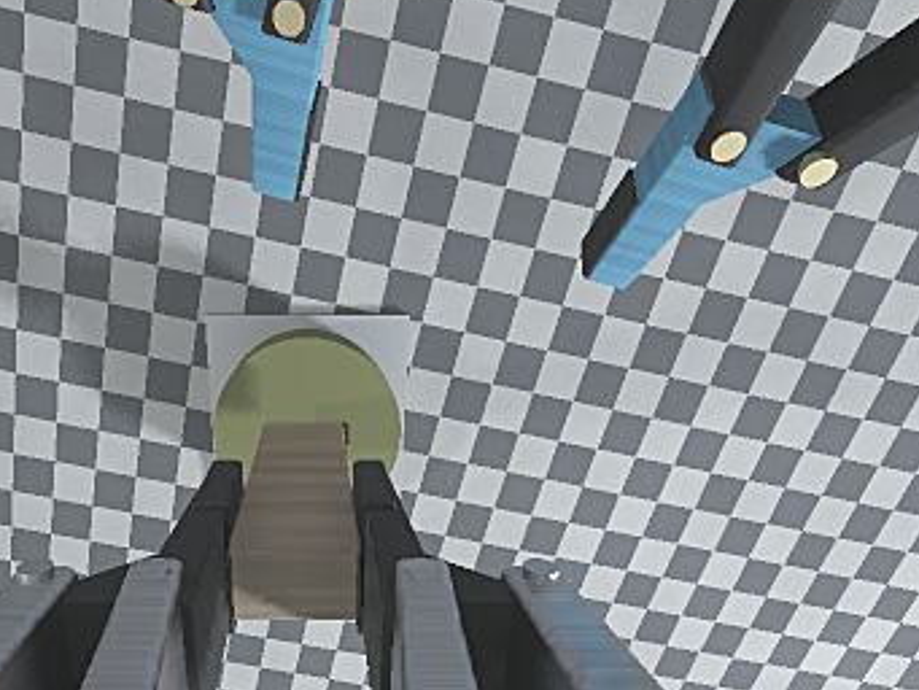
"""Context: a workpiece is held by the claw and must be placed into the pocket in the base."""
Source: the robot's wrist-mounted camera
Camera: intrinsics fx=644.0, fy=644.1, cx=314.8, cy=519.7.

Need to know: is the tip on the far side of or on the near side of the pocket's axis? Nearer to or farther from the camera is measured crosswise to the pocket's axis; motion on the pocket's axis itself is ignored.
Near side
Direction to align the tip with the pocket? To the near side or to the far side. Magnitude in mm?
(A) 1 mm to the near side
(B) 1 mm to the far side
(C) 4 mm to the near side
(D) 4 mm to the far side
D
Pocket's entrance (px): [309, 446]
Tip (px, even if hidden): [303, 445]
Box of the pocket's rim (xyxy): [268, 421, 348, 470]
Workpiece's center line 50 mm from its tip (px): [298, 514]
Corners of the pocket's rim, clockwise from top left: [268, 421], [348, 421], [347, 470], [270, 470]
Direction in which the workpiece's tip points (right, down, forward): [0.00, -0.40, 0.92]
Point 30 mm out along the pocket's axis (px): [308, 478]
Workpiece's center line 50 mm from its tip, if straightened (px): [299, 512]
